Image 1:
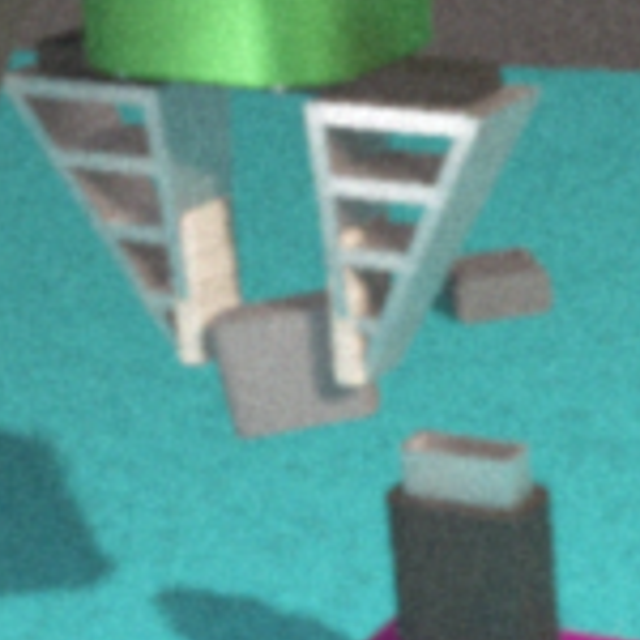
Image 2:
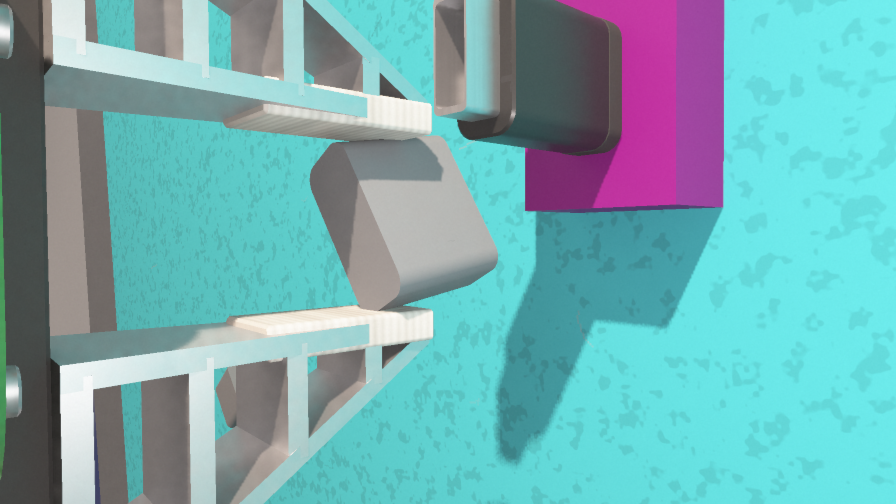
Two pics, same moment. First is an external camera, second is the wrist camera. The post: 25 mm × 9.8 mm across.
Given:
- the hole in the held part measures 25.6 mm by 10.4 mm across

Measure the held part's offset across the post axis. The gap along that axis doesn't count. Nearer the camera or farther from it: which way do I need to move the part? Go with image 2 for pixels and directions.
Farther from it.
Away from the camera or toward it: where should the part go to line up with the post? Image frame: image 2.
Away from it
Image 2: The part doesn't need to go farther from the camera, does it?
Yes, it does.
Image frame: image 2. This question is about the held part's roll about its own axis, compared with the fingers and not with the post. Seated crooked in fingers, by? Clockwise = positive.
-26°
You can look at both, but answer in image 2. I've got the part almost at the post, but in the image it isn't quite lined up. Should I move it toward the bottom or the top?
top
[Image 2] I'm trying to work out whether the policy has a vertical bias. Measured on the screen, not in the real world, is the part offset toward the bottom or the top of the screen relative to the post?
Bottom
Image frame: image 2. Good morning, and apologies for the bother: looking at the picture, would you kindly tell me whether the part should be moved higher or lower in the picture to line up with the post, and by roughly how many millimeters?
Higher, by 30.8 mm
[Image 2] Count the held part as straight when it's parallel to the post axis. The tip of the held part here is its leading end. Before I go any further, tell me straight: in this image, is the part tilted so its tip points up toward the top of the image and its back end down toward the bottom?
Yes
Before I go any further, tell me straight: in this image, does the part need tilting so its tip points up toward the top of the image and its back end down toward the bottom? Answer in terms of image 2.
No
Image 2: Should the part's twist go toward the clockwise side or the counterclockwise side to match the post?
clockwise
